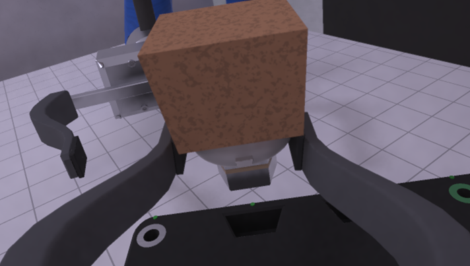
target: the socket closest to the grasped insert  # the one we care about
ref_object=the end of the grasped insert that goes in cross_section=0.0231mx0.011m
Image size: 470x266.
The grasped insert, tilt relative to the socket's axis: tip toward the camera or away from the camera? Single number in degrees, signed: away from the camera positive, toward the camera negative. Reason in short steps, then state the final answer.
Tip at [249, 178]
50 mm back along its center line: [227, 54]
If it were straight, that would be at [228, 53]
The difference has a component of 0.8 px toward the camera
At about 1.11 px/mm, that's 0.8 / 1.11 = 0.7 mm
Its back end leans asin(0.7 / 50) = 1° that way, so its tip points away from the camera
So: 1
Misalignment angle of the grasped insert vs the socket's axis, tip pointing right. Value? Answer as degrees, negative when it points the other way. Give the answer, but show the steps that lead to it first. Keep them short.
Tip at [249, 178]
50 mm back along its center line: [227, 54]
If it were straight, that would be at [228, 53]
The difference has a component of 0.9 px left
At about 3.27 px/mm, that's 0.9 / 3.27 = 0.3 mm
Its back end leans asin(0.3 / 50) = 0° that way
So: 0
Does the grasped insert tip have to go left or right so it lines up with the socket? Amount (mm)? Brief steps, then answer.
Tip at [249, 178], socket at [254, 221]
Gap along the axis ≈ 26.9 mm
Pushed straight in, it lands at [257, 228]
Its miss has a component of 2.0 px right
Scale that way ≈ 2.37 px/mm
Offset = 2.0 / 2.37 = 0.8 mm
So: left, 0.8 mm
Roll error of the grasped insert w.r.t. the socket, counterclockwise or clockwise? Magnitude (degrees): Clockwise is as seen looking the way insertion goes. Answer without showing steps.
counterclockwise, 1°
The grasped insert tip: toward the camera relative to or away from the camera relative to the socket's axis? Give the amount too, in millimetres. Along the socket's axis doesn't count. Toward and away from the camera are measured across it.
toward, 4.1 mm
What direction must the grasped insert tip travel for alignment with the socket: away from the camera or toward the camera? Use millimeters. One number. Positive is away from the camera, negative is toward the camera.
4.1
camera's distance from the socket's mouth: 15.7 cm
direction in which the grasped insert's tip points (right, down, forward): [0.14, 0.84, 0.52]
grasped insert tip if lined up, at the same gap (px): [245, 172]
